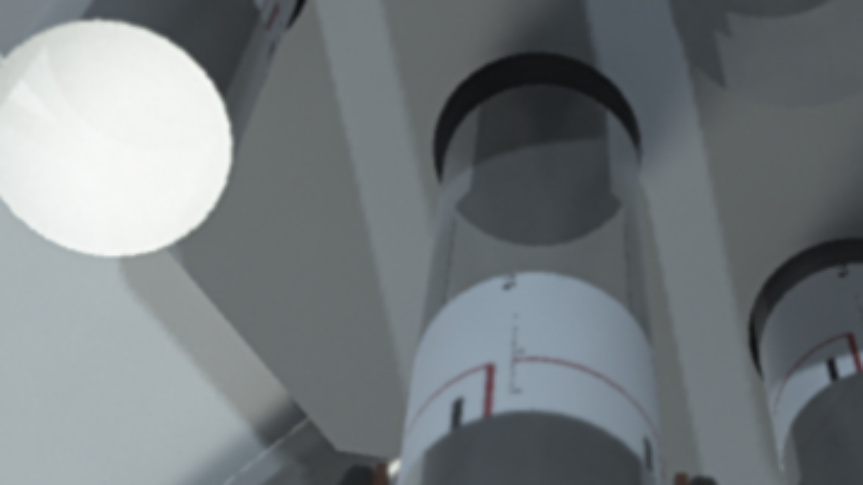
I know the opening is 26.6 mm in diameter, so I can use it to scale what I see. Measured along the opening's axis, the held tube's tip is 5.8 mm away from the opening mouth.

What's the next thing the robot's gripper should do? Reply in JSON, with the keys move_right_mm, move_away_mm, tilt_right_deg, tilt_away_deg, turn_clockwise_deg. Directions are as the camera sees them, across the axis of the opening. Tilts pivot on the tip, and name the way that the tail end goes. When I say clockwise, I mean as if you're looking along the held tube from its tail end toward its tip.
{"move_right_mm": -0.6, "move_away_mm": -0.7, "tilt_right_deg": 0, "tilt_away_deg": 0, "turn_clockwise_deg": 0}
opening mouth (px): [537, 150]
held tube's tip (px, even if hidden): [541, 173]
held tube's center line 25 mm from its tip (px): [538, 257]
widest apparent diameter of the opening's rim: 209 px
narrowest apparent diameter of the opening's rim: 193 px
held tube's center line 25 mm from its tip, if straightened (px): [539, 257]
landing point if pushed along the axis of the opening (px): [541, 156]
